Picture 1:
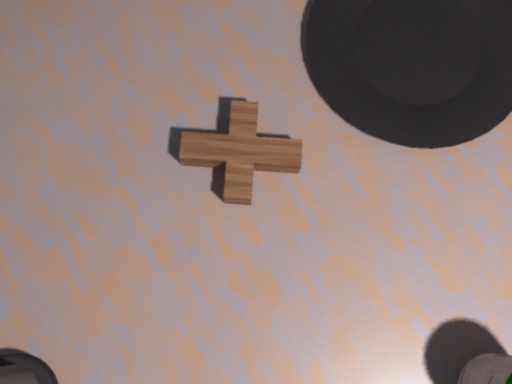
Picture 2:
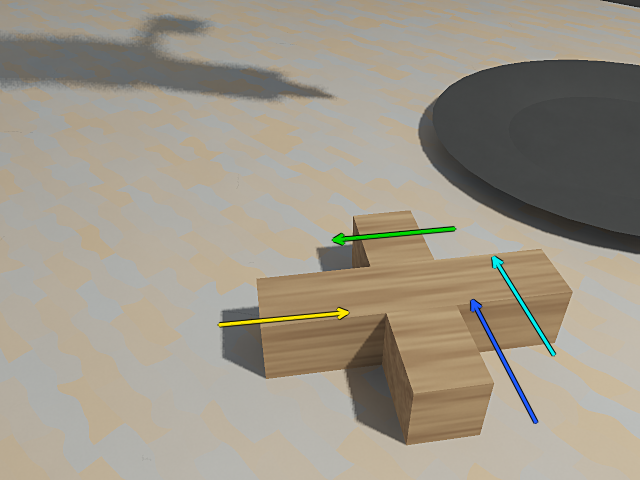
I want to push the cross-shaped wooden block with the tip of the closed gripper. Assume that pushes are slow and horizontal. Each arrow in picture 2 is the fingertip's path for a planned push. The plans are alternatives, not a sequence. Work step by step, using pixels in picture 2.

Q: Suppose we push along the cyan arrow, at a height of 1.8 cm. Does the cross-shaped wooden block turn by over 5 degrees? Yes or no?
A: Center of mass: (408, 311)
Path: (553, 354) to (493, 258)
Looking along the push, its line passes 4.8 cm right of the center of mass.
Pushing on the right turns it counterclockwise.
Answer: Yes

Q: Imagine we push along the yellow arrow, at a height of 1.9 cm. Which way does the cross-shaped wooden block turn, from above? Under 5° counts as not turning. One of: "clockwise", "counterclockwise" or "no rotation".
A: Center of mass: (408, 311)
Path: (219, 324) to (346, 312)
The line of the push goes through the center of mass.
That leaves almost no lever to turn it.
Answer: no rotation
